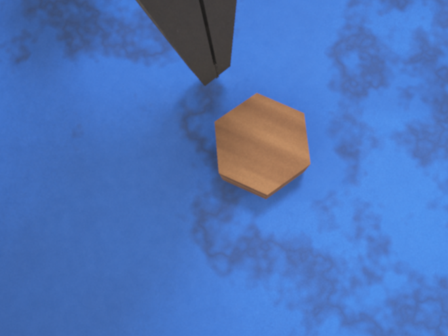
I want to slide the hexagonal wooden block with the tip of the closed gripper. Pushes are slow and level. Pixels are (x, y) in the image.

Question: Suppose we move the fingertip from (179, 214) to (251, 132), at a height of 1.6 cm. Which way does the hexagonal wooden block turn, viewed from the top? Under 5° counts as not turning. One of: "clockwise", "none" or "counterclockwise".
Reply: clockwise
